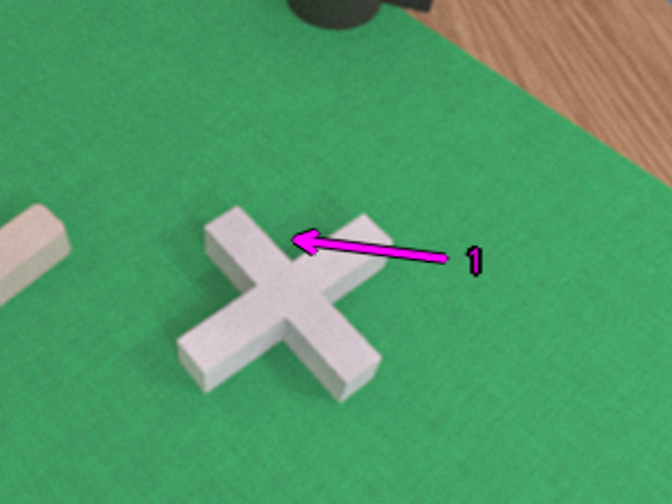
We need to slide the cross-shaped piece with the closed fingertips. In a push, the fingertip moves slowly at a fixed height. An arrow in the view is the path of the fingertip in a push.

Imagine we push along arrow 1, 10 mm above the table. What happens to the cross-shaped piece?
It slides, and turns counterclockwise by about 35° (seen from above).
